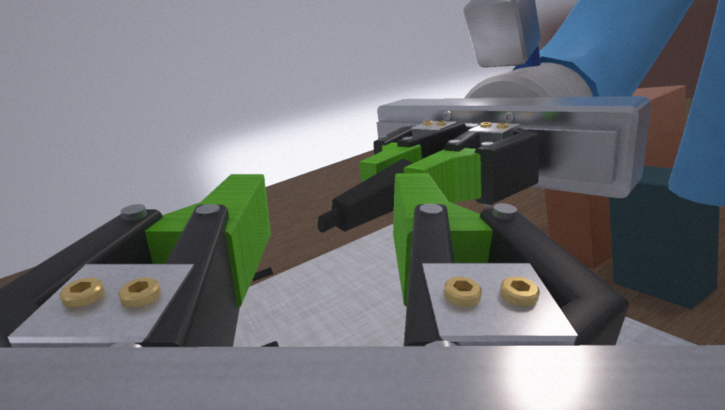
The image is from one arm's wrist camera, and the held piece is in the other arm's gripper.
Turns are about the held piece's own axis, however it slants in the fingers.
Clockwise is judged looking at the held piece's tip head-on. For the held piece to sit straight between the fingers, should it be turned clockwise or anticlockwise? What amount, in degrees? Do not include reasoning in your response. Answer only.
anticlockwise, 17°
